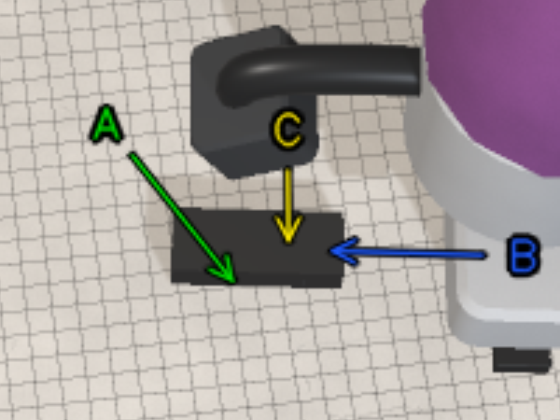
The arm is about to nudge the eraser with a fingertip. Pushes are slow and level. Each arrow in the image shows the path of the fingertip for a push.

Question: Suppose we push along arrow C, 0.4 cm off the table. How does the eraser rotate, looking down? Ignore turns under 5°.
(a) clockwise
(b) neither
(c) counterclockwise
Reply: a
